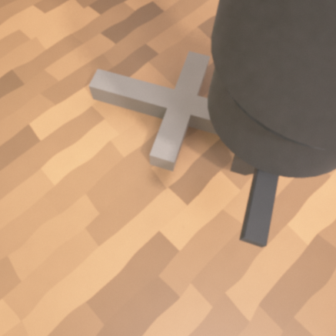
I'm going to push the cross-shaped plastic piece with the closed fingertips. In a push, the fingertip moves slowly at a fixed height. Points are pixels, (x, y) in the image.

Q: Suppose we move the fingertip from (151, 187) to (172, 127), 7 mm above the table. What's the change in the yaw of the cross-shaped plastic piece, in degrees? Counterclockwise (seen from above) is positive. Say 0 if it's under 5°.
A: 0
